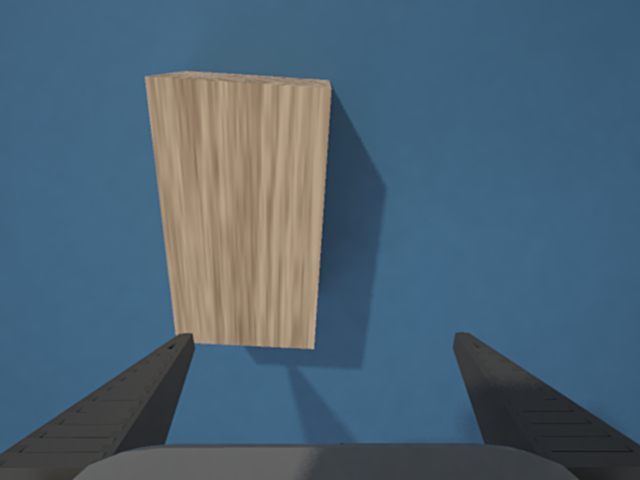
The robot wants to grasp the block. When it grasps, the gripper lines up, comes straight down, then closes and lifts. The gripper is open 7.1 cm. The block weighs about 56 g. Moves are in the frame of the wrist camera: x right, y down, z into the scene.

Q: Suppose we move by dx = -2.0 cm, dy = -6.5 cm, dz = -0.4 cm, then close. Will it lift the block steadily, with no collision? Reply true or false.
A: true

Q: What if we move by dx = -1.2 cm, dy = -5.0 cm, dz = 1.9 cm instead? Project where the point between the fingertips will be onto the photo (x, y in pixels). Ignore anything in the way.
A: [285, 169]

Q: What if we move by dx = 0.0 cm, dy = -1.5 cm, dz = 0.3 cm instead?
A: [323, 283]

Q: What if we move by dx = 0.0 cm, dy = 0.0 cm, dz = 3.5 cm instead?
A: [322, 316]

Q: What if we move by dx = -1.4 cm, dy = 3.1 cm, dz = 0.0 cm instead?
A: [271, 455]
